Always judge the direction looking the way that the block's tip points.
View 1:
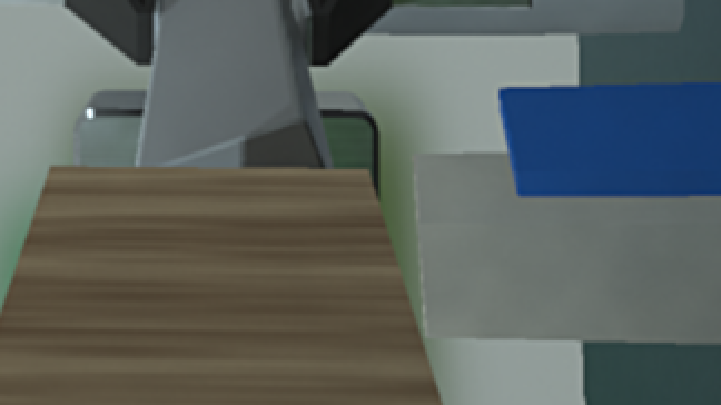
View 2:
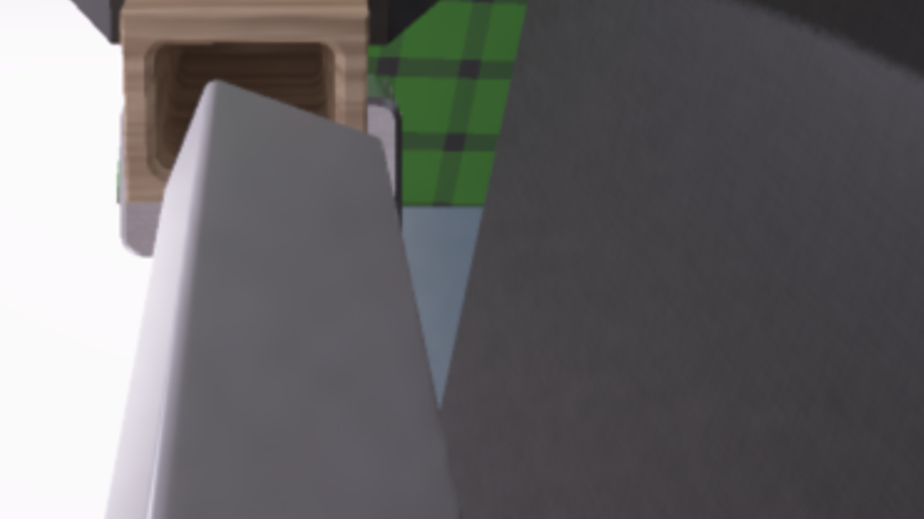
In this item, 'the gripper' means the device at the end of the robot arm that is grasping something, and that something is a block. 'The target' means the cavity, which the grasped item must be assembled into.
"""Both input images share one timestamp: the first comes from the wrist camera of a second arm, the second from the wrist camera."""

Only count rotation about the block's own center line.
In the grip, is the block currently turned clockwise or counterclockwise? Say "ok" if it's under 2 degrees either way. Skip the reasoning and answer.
clockwise
